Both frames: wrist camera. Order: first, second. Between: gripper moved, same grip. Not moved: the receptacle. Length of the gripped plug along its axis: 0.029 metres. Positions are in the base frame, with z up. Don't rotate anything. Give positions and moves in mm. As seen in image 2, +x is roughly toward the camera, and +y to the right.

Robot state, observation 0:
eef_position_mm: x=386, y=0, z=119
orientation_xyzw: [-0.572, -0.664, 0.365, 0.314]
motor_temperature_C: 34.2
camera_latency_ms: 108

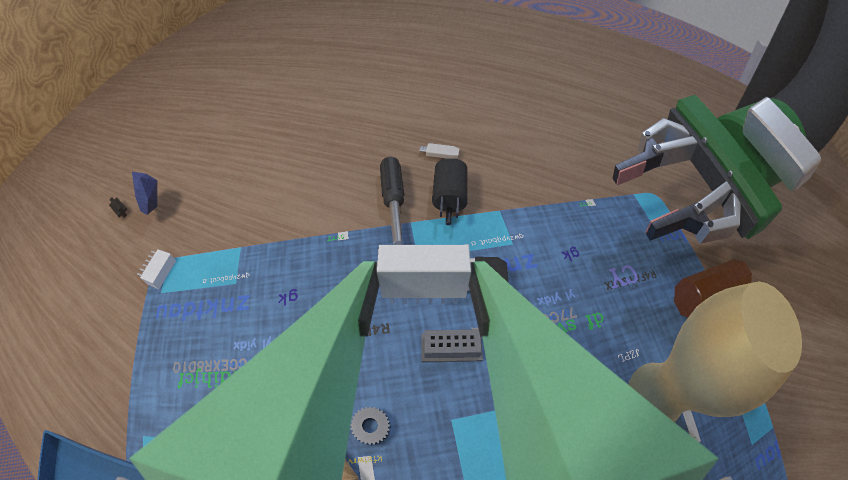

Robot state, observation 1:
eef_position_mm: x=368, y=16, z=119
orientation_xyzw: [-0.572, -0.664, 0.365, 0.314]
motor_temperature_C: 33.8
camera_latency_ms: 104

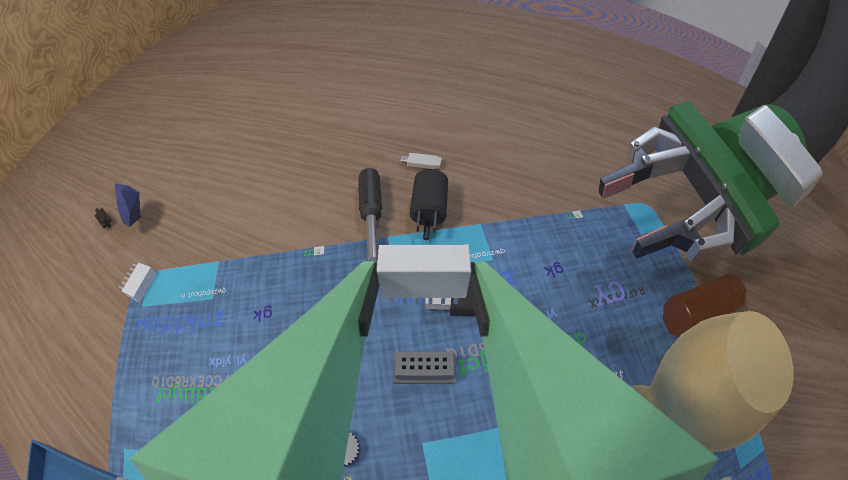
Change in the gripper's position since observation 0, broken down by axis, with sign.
x=-18, y=16, z=0
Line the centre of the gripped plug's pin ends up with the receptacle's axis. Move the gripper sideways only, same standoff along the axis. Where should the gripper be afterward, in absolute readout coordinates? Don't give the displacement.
x=368, y=16, z=119
